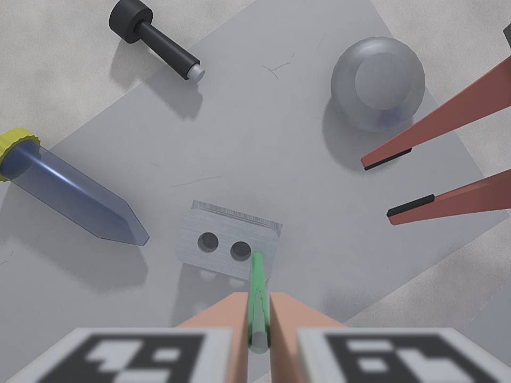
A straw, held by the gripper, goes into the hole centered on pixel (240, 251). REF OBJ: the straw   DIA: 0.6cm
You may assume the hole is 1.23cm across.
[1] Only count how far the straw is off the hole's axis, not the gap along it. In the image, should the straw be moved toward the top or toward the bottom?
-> Top

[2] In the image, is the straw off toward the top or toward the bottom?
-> Bottom

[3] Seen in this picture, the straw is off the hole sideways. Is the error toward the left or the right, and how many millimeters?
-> Toward the right, 9.6 mm
